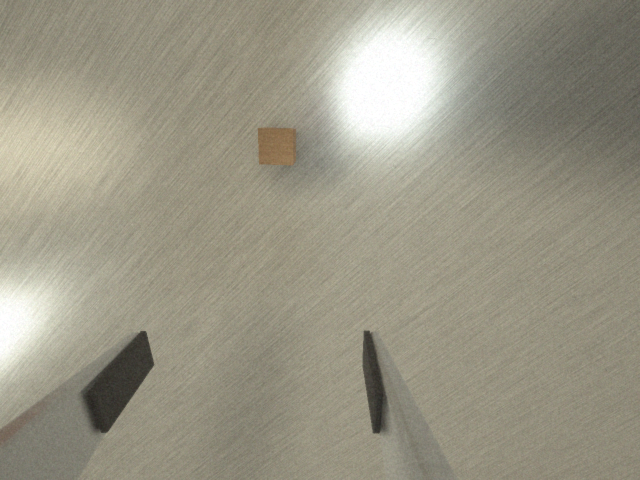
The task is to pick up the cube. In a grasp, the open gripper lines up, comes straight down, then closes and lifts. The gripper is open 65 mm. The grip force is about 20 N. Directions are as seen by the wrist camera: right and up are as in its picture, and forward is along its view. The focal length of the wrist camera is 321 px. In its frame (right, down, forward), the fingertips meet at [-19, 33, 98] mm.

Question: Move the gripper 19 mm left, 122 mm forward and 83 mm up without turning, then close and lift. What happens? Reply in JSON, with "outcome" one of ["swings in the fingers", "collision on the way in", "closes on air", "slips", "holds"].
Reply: {"outcome": "closes on air"}
